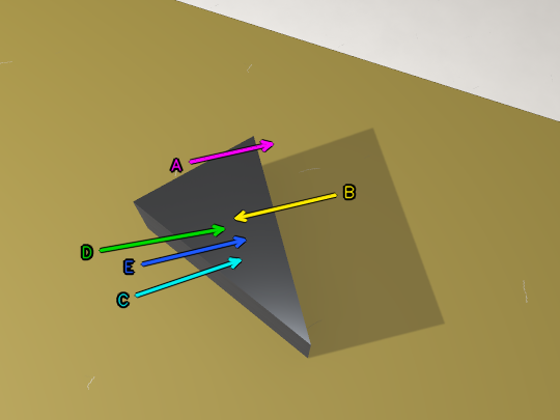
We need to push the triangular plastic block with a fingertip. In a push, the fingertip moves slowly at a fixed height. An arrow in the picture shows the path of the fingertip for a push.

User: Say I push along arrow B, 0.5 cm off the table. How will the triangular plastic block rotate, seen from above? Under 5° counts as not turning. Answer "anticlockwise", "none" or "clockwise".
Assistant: anticlockwise
